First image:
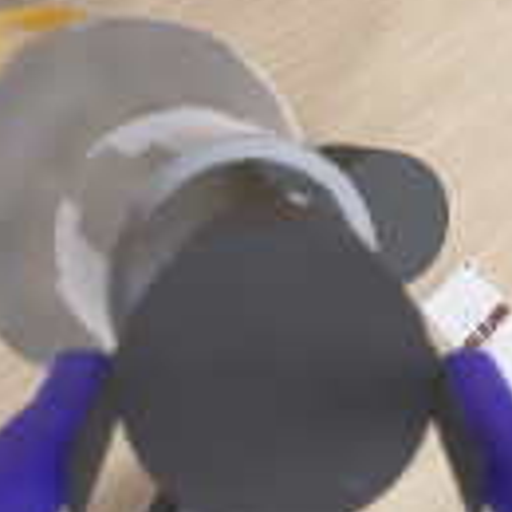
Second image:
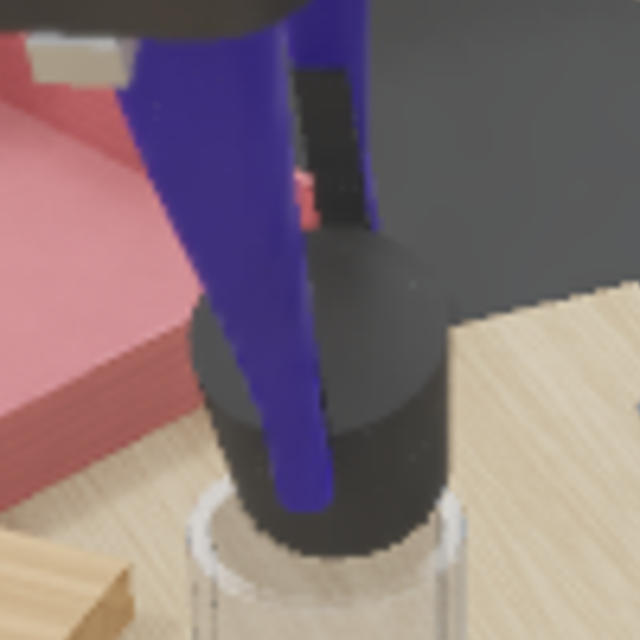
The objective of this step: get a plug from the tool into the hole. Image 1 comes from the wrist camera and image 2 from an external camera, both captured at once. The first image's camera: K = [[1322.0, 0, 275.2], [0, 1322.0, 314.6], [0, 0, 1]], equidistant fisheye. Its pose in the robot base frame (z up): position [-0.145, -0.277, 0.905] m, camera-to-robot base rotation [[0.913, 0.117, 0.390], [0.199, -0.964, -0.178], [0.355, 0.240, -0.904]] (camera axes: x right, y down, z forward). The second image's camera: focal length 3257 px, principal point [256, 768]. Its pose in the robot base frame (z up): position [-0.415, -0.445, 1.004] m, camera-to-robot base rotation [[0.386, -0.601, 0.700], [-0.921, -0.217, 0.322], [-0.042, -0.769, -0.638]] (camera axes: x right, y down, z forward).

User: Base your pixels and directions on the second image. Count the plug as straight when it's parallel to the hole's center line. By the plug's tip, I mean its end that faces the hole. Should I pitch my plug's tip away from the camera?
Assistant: No.

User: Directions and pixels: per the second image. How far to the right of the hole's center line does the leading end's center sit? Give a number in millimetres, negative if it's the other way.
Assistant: 2.4

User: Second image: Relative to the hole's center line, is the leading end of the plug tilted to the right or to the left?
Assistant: right

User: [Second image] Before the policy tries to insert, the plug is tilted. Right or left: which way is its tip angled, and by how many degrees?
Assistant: Right, 5 degrees
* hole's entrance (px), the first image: [247, 279]
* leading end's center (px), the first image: [275, 315]
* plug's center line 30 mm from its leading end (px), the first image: [275, 384]
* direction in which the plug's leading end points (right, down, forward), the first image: [0.00, -0.24, 0.97]
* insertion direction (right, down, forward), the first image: [-0.36, -0.24, 0.90]
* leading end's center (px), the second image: [342, 468]
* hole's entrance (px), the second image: [325, 526]
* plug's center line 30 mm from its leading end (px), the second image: [318, 331]
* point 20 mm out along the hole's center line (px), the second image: [321, 403]
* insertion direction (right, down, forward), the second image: [0.04, 0.77, 0.64]
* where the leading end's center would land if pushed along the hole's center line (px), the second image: [343, 526]
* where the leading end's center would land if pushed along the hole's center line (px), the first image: [249, 297]

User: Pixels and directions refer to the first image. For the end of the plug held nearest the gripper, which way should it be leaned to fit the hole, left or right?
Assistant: right

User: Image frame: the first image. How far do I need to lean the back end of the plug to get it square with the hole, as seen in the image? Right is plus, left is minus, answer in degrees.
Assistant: 21°
